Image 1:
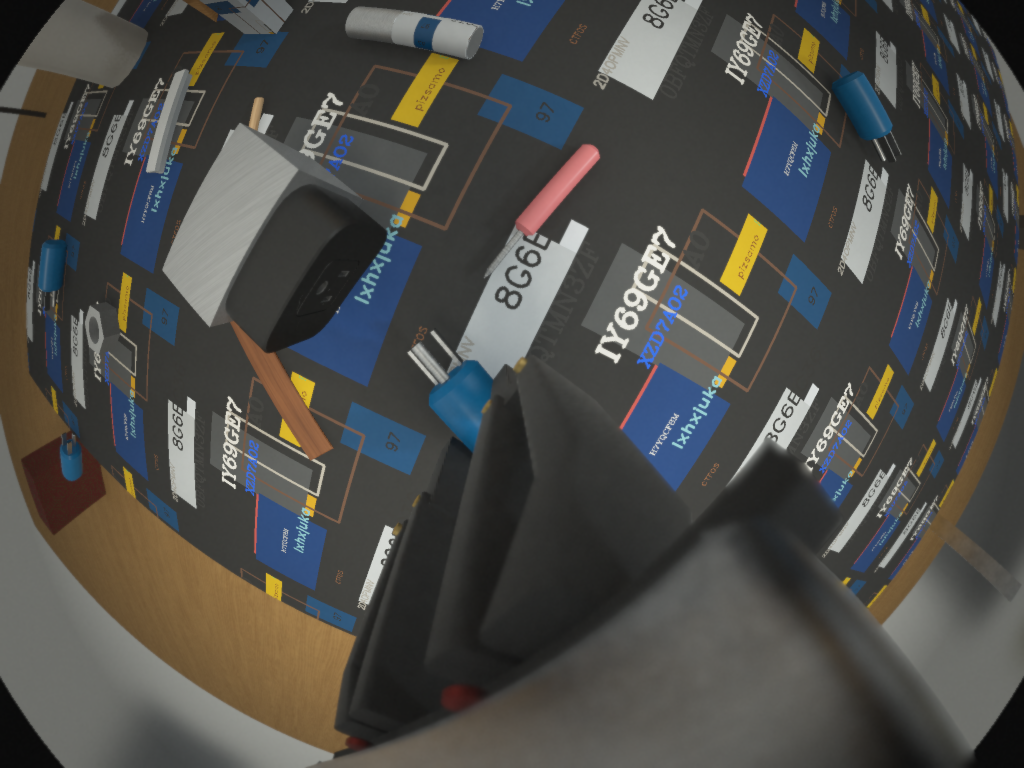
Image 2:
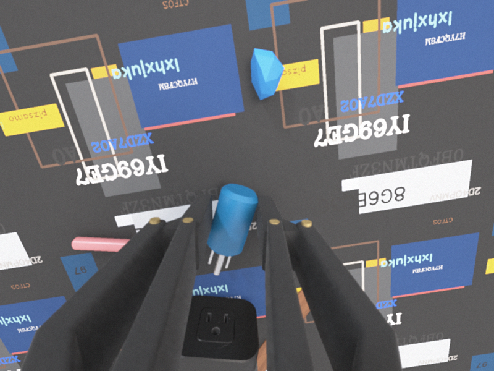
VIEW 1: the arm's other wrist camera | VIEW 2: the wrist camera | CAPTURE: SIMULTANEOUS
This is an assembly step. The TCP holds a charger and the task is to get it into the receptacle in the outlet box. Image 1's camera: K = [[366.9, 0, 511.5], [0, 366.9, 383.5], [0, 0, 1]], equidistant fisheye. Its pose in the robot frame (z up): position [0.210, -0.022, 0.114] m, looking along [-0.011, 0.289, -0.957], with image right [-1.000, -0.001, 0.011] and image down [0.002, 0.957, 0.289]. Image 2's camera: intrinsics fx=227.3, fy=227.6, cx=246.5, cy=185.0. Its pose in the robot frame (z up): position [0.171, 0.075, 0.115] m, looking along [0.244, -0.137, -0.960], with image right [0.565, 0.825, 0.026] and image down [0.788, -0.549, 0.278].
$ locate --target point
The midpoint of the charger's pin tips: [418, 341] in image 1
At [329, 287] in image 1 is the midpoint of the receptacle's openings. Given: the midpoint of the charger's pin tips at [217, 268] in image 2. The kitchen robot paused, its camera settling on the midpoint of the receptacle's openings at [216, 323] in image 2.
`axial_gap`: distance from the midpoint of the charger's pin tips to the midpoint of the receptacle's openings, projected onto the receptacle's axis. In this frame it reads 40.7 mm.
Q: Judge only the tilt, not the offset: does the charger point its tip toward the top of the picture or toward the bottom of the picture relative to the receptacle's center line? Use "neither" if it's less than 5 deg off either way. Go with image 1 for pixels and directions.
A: up
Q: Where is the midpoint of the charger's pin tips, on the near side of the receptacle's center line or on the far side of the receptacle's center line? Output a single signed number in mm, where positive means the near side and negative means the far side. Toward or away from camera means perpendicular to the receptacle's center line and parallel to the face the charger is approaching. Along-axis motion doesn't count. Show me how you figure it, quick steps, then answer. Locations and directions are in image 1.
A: Image 1: tip at [418, 341], receptacle at [329, 287]
Image 2: tip at [217, 268], receptacle at [216, 323]
Let g be the gap along the axis, d the offset away from image 1's camera, and s the offset downward in image 1
s ≈ -6.8 mm
In image 1 it looks 40.5 mm out along the axis: 0.94 g + 0.34 d + 0.01 s = 40.5
In image 2 it looks 33.7 mm out along the axis: 0.67 g + 0.7 d - 0.23 s = 33.7
Solving: g = 40.6 mm, d = 7.0 mm
Final answer: -7.0
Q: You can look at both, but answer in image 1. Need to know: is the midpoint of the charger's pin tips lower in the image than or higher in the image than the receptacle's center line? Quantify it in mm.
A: higher, 6.8 mm
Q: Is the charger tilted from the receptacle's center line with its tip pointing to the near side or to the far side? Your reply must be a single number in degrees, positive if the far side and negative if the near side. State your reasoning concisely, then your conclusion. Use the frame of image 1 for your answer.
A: If it were straight, the charger would be seen about 86° from end-on
It's seen about 89° from end-on
Its back end leans 89 - 86 = 3° to the far side, so its tip points to the near side
Final answer: -3
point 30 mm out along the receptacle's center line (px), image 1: [385, 336]
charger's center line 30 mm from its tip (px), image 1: [467, 398]
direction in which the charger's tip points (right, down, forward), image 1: [-0.62, -0.75, -0.24]
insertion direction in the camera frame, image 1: [-0.74, -0.64, -0.20]
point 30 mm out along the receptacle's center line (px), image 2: [220, 289]
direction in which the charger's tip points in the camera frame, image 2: [-0.29, 0.92, 0.26]
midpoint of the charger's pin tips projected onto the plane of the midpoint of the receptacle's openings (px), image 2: [212, 313]
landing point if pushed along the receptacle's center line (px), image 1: [344, 277]
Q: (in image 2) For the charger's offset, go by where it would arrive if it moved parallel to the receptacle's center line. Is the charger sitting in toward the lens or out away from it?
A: out
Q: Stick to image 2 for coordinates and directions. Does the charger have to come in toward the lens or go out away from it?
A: in
